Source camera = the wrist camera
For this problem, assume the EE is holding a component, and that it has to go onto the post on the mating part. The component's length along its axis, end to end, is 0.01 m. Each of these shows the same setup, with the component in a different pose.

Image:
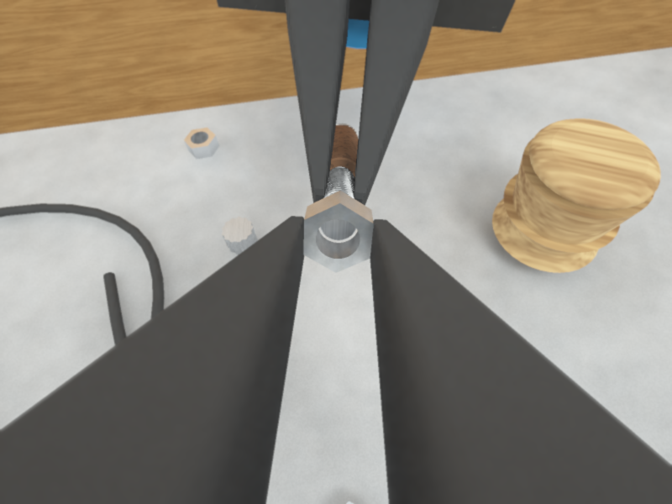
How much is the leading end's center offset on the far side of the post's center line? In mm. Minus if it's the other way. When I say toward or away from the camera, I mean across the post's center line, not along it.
0

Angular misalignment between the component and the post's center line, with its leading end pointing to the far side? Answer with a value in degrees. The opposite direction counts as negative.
0

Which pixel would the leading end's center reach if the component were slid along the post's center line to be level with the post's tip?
(338, 224)

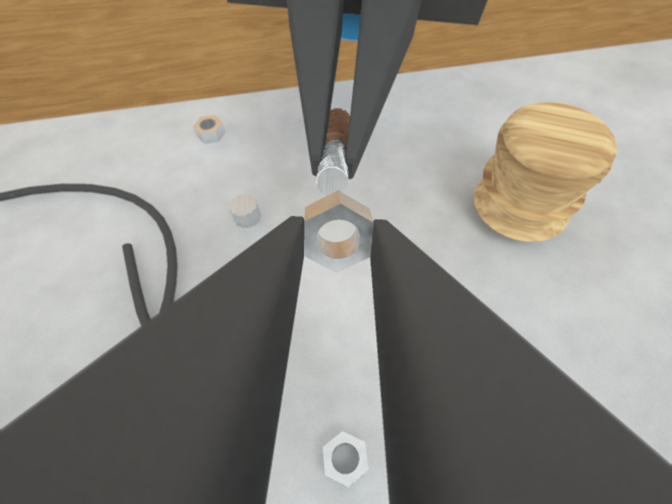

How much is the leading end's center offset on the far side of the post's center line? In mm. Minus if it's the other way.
3

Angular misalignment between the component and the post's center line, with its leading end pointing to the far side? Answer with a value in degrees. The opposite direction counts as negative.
-1

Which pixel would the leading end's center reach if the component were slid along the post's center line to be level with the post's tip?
(338, 190)

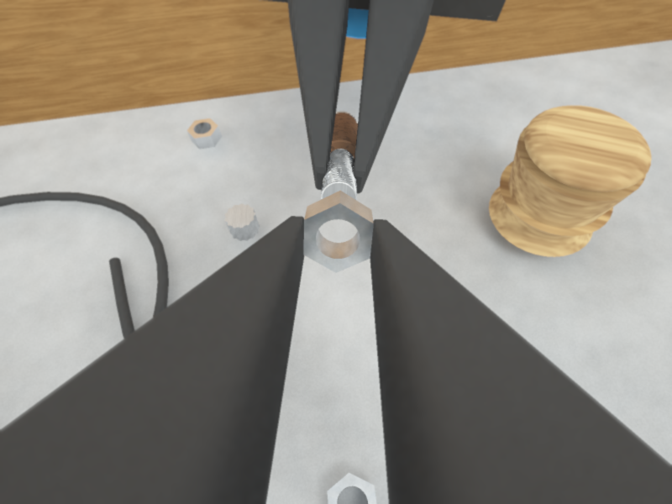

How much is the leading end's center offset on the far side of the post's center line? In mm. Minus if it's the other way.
5

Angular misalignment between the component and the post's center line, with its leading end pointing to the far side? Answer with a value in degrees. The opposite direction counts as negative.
0

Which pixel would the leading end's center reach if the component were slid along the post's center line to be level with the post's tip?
(338, 212)

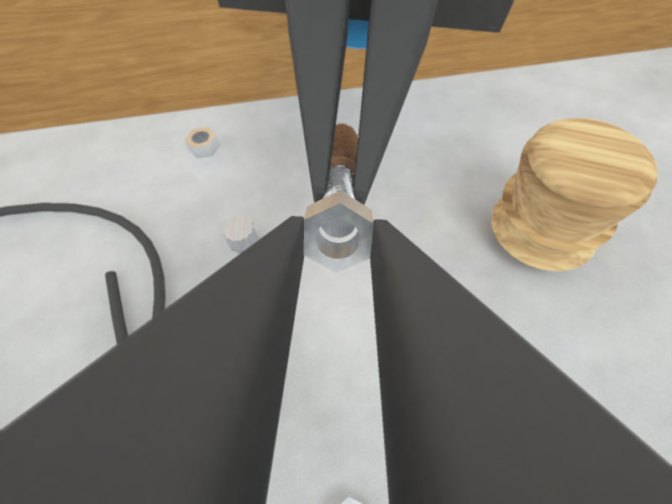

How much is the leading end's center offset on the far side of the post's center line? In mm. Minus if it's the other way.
0

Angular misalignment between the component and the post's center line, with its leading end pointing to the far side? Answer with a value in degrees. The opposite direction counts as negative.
0

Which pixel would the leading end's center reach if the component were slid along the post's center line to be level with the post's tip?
(338, 221)

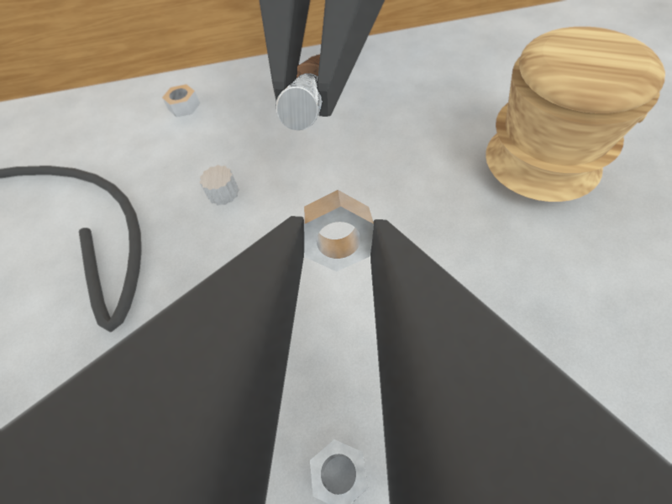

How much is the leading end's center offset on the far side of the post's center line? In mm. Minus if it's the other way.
29

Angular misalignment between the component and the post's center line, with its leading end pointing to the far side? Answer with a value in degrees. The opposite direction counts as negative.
-5

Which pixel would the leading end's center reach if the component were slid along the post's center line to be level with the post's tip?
(335, 217)

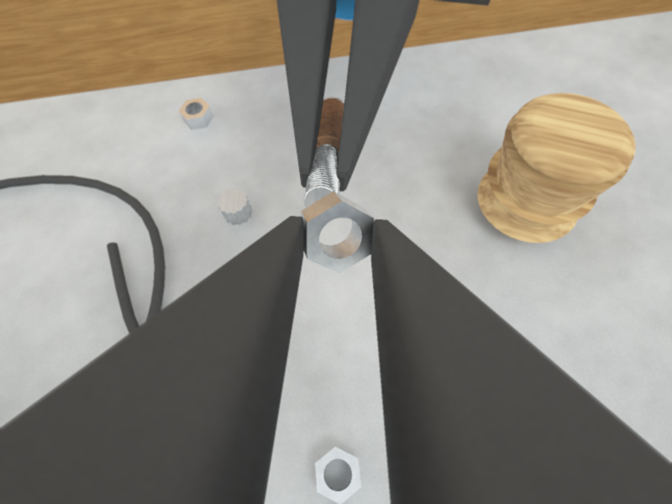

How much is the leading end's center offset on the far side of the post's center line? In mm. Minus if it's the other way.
1

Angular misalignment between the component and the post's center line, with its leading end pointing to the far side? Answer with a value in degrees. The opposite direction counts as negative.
11

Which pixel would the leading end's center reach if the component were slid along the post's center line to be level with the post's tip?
(333, 205)

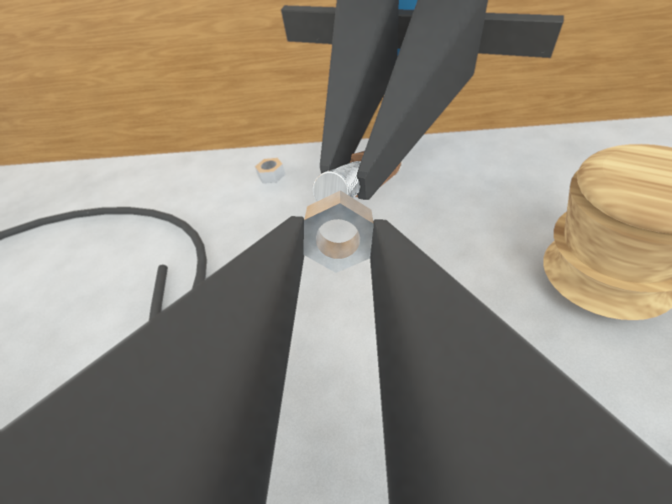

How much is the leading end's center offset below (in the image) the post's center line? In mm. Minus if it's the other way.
10

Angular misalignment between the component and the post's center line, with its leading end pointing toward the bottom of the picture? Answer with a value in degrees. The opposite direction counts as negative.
-11

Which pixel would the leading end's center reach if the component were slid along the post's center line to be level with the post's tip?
(342, 221)

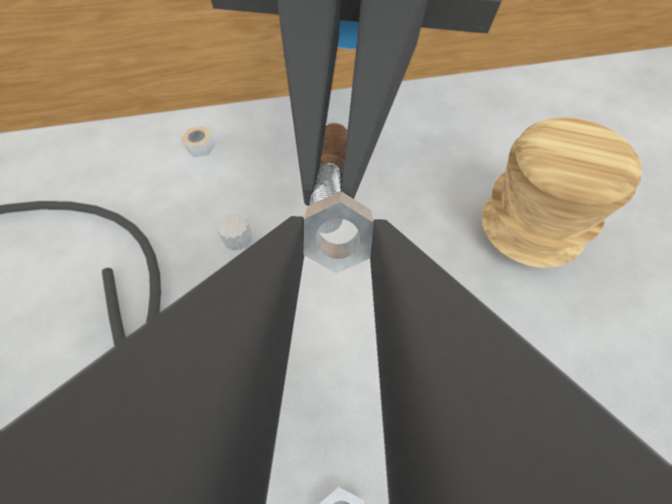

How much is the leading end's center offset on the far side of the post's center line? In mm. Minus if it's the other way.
0

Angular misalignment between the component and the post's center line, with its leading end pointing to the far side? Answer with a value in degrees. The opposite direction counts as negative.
3

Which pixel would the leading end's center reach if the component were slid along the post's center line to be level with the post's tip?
(338, 217)
